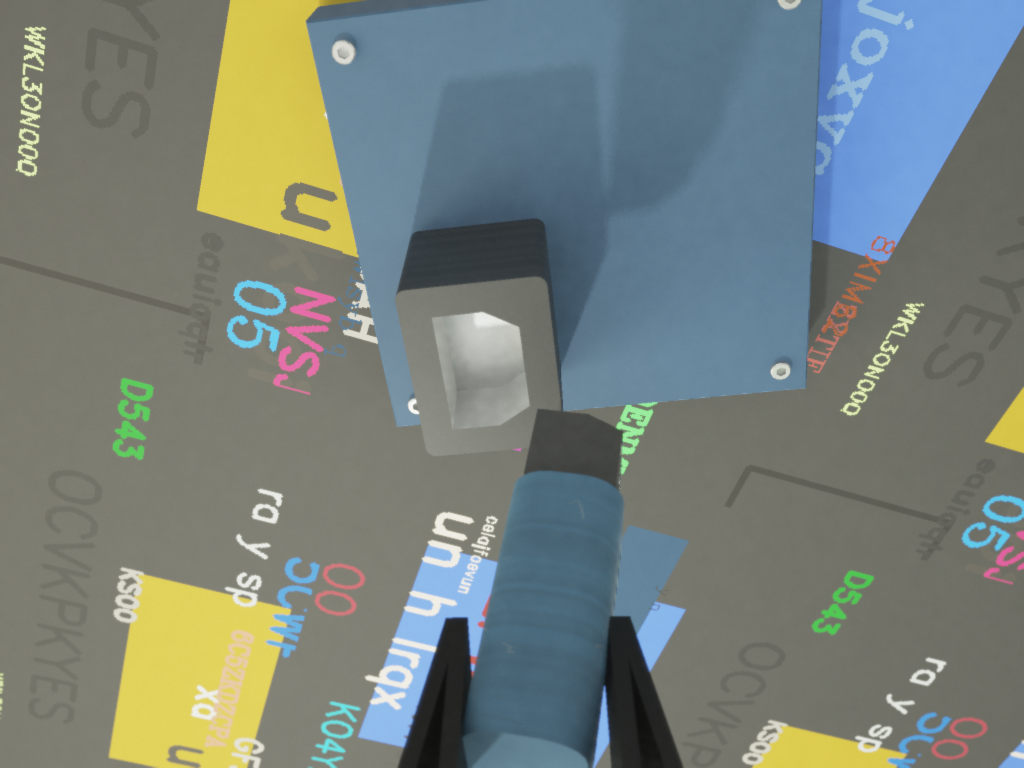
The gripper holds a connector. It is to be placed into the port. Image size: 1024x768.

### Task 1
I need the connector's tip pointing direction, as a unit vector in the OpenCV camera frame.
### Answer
[0.18, -0.76, 0.63]

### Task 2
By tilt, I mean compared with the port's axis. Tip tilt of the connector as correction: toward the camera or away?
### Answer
As correction, the tip should be tilted 18° away from the camera.

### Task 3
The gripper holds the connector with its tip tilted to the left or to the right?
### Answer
The tip is tilted to the right.

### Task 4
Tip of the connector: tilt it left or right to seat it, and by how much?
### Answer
Left by 10°

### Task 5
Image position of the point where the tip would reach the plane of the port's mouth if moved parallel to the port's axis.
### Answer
(577,408)

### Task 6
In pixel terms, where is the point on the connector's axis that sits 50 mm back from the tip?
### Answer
(529,754)

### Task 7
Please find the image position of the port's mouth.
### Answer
(483,371)

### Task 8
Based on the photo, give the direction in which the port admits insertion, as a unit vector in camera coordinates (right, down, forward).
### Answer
[0.01, -0.53, 0.85]

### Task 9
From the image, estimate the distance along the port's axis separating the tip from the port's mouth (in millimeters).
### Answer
13.5 mm

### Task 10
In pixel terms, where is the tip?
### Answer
(580,454)

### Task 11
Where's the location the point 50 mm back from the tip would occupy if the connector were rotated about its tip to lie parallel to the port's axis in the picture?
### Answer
(599,696)

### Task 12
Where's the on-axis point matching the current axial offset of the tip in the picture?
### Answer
(480,415)

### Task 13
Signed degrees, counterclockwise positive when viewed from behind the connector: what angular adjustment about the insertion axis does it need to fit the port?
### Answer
+6

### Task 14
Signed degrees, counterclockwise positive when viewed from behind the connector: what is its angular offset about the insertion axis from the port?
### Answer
-6

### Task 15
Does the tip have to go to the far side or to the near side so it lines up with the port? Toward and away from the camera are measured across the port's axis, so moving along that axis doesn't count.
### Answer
near side

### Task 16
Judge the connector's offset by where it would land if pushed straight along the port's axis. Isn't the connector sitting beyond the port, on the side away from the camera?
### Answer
Yes
